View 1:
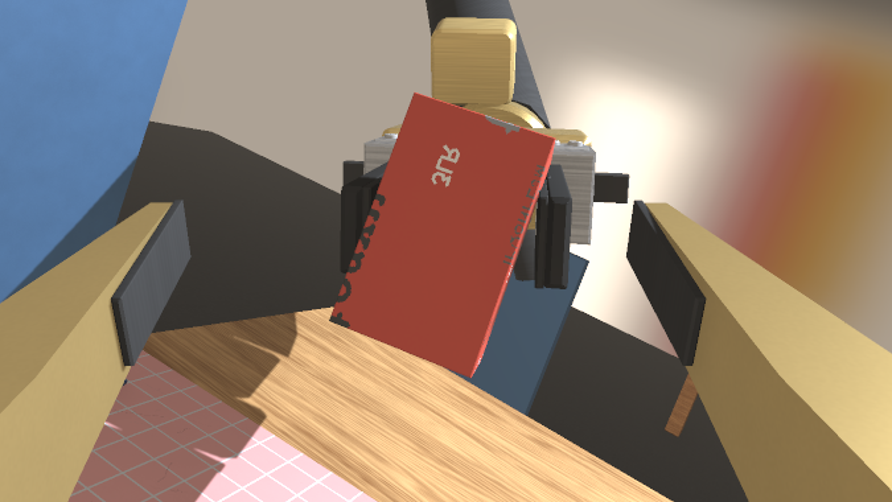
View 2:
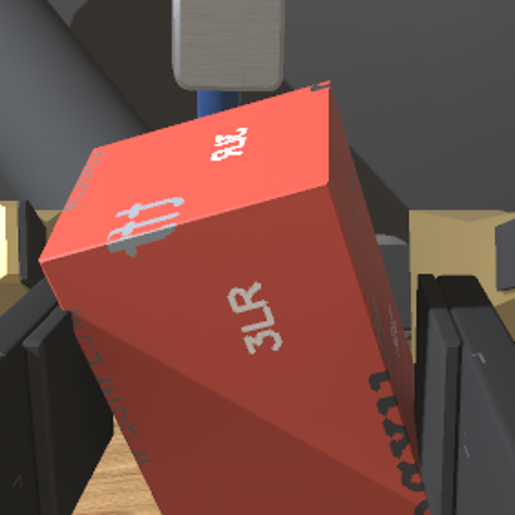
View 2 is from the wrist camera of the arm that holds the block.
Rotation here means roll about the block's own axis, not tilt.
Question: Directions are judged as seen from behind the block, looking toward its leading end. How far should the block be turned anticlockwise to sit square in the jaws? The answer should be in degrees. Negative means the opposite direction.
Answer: -16
